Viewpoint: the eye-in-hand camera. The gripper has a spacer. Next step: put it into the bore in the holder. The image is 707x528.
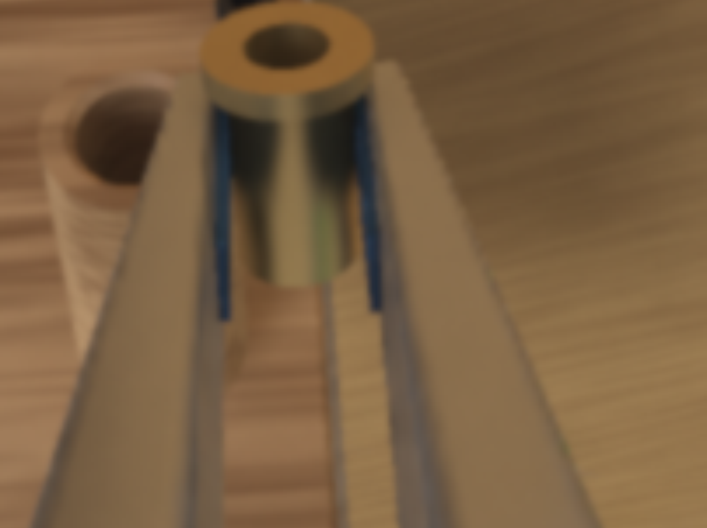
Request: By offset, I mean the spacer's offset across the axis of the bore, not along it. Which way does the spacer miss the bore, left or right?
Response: right
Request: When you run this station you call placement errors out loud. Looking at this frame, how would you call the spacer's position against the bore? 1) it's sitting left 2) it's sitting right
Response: 2
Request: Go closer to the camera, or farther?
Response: Farther.
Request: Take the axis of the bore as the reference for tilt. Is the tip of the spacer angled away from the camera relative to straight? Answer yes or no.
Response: no
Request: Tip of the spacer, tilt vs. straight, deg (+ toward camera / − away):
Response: 20°
